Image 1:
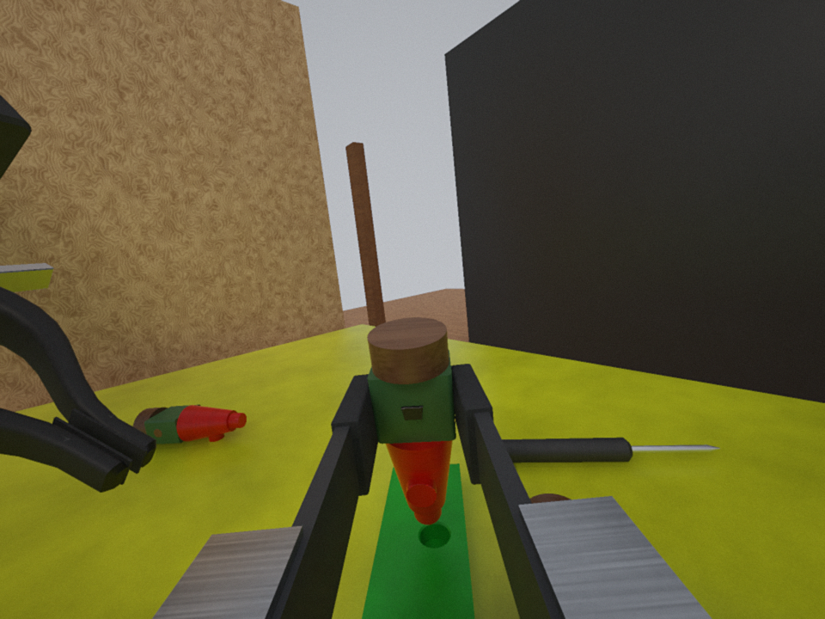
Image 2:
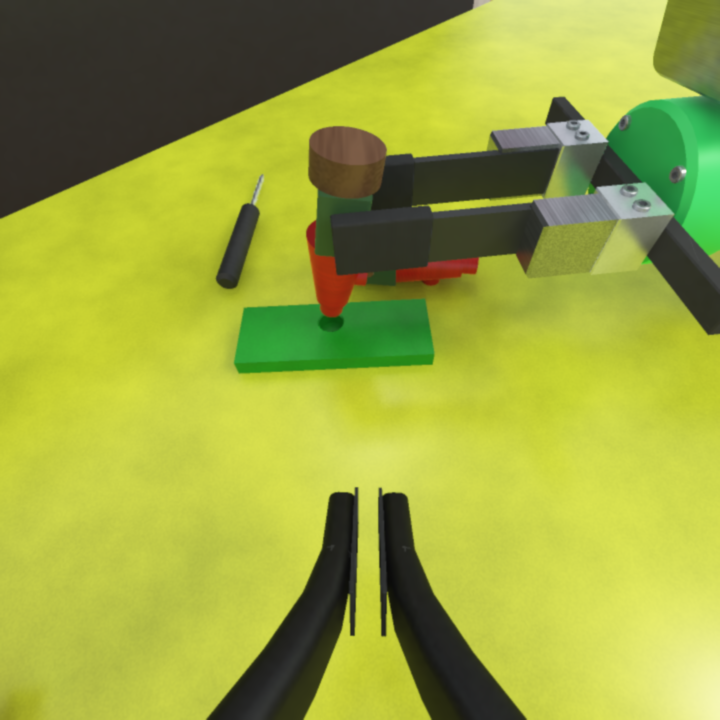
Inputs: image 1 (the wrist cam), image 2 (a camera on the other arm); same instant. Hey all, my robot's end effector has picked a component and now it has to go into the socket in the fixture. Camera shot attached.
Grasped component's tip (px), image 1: [427, 512]
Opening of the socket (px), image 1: [434, 534]
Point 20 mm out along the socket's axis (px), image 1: [429, 486]
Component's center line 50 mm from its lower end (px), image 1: [414, 397]
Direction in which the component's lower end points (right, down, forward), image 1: [0.10, 0.94, 0.33]
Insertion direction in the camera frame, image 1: [0.11, 0.98, 0.16]
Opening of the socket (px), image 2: [330, 321]
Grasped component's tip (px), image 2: [331, 309]
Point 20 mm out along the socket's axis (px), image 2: [326, 291]
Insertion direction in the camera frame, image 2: [0.04, 0.58, 0.81]
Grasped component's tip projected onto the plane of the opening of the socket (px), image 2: [333, 323]
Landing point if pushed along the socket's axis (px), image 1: [430, 536]
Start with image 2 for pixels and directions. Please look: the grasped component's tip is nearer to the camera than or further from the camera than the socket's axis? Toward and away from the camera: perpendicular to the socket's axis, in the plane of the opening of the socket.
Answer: Nearer
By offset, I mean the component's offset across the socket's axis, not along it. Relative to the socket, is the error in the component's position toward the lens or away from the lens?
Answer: Toward the lens
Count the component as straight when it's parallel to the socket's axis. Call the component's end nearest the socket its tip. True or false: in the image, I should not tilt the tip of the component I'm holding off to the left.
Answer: True
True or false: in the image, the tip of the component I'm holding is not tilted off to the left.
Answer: False
